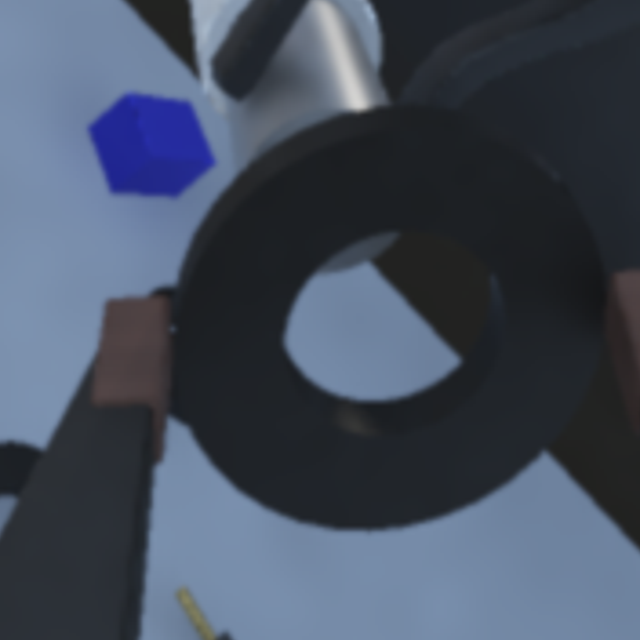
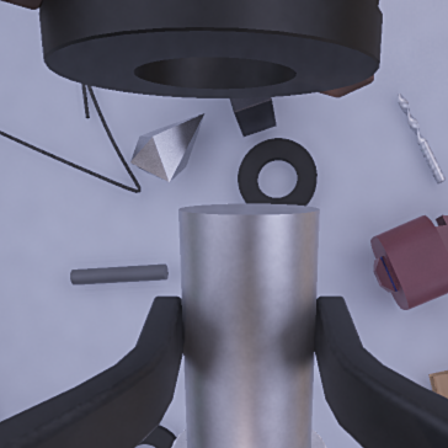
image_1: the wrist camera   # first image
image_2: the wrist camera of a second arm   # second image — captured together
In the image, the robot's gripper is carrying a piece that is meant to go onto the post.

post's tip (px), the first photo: [329, 192]
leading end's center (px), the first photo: [387, 302]
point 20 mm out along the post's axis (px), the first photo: [352, 272]
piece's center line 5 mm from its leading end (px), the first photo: [394, 327]
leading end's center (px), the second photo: [215, 75]
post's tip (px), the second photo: [249, 208]
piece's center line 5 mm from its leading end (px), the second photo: [215, 42]
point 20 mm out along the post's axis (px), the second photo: [249, 84]
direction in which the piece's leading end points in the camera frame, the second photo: [0.00, 0.97, 0.25]
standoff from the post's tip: 21.4 mm
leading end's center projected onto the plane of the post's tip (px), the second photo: [218, 208]
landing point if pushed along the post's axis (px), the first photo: [358, 213]
